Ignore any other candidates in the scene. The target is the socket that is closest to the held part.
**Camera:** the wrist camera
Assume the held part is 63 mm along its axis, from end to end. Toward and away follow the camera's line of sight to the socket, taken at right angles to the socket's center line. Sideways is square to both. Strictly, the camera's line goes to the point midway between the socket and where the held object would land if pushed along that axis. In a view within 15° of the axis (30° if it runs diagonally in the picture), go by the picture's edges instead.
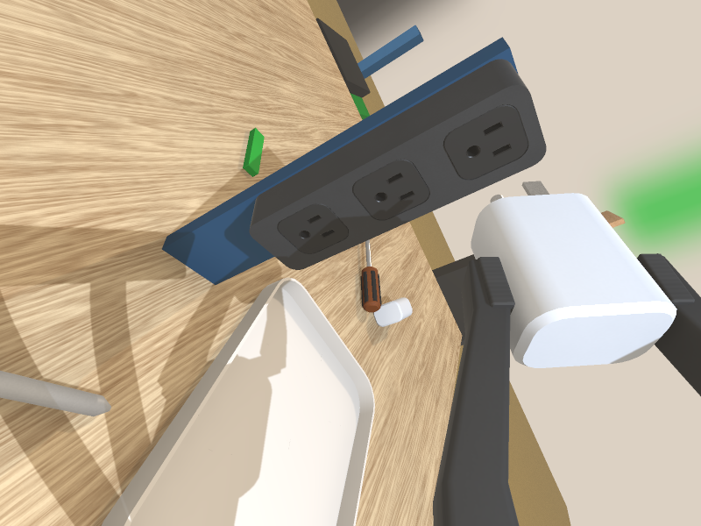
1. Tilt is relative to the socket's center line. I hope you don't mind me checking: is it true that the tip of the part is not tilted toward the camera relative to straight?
Yes

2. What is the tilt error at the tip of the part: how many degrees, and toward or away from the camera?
2° away from the camera

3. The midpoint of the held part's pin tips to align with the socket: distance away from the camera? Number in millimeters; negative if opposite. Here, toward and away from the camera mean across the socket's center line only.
4

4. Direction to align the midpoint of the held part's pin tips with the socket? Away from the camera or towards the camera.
away
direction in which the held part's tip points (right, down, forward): [-0.05, -0.71, 0.70]
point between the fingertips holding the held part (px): (558, 274)

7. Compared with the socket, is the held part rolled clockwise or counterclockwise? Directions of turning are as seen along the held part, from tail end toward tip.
clockwise
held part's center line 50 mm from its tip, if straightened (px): (561, 310)
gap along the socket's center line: 40 mm
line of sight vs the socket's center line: 37°

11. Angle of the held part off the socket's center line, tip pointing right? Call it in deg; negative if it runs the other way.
-4

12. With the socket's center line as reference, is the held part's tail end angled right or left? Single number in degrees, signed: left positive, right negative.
-4
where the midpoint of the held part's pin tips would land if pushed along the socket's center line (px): (485, 138)
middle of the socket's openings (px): (486, 145)
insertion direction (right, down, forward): [-0.02, -0.76, 0.65]
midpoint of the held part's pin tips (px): (512, 197)
